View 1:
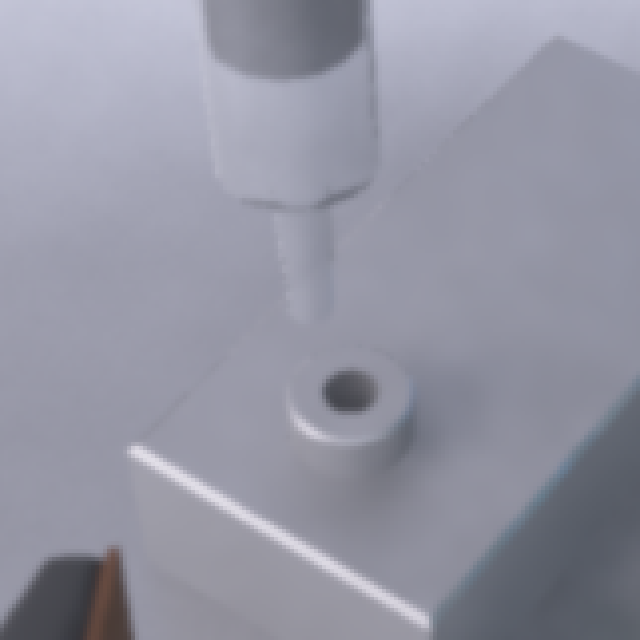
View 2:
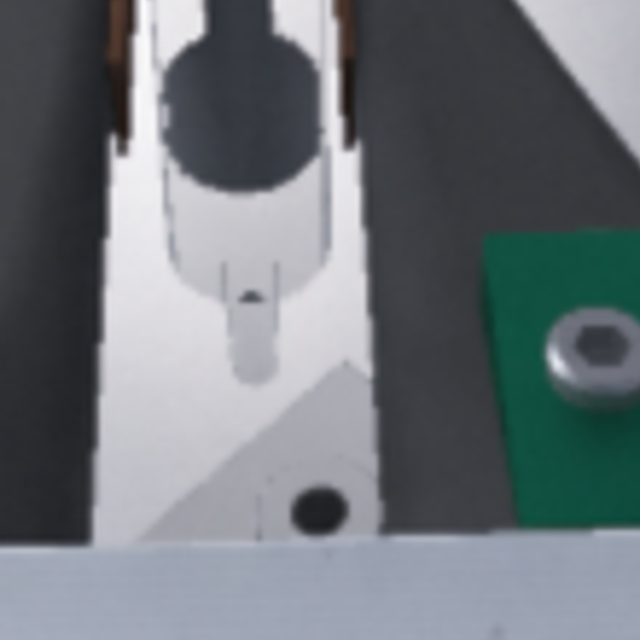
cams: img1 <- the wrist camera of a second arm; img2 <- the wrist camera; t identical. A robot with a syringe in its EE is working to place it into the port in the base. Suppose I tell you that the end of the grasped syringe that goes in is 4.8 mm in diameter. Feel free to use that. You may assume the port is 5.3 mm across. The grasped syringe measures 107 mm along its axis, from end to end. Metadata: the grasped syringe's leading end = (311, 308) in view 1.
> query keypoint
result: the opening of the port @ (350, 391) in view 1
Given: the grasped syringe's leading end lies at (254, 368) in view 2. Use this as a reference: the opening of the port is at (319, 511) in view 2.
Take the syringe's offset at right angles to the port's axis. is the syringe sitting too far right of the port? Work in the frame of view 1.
no
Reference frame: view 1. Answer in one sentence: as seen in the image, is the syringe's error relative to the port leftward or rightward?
Its error is leftward.
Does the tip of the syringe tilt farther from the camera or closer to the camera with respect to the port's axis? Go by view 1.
Closer
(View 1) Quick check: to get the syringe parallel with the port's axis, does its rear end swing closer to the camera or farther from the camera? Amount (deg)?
6 deg closer
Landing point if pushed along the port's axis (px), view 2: (279, 480)
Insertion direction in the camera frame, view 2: [0.14, 0.79, 0.59]
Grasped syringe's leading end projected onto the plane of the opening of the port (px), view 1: (319, 426)
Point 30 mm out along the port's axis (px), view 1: (339, 153)
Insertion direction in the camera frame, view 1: [-0.02, 0.58, 0.81]
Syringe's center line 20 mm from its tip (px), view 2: (247, 205)
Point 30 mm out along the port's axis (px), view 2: (273, 288)
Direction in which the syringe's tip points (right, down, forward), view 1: [0.01, 0.67, 0.74]
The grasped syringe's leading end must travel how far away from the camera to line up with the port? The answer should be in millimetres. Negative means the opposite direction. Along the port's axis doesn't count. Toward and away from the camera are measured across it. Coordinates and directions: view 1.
+4.0
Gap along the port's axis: 16.0 mm
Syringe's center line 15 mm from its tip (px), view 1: (298, 167)
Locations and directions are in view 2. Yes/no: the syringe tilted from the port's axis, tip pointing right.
No
